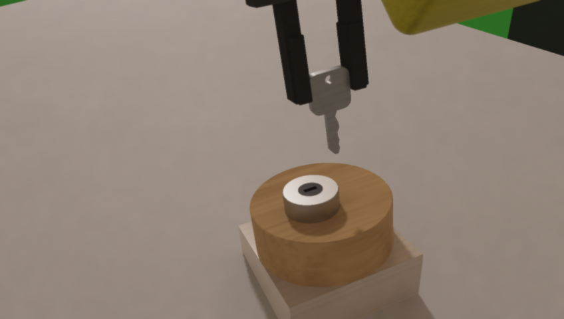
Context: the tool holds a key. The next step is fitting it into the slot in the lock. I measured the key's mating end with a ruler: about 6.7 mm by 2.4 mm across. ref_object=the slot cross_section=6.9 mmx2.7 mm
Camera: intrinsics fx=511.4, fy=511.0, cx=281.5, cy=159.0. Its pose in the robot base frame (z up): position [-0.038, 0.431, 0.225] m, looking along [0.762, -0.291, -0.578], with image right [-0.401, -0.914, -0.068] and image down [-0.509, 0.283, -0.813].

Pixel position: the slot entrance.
(310, 189)
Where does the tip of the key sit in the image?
(335, 152)
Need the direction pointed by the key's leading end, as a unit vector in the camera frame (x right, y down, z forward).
[0.15, 0.86, 0.50]
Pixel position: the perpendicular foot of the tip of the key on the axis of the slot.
(307, 160)
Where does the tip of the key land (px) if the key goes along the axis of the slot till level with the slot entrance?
(338, 181)
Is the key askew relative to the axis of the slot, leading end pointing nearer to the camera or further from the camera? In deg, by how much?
1 deg further
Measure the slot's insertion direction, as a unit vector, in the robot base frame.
[-0.12, 0.00, -0.99]
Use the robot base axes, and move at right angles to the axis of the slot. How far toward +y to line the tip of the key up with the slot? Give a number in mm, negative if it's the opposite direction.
15.1
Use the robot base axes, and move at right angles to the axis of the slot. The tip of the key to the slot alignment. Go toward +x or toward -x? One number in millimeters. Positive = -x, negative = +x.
-1.1
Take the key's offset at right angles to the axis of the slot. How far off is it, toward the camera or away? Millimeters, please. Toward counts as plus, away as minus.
-5.2 mm
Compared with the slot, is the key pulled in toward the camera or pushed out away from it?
Pushed out
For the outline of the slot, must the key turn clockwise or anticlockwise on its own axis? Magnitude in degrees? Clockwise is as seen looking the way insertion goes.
Can't tell exactly from this view: somewhere between 23 deg clockwise and 10 deg anticlockwise. I'd look again from closer, or from another side.
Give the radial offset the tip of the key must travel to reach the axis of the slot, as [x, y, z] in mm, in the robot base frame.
[1.1, 15.1, -0.1]
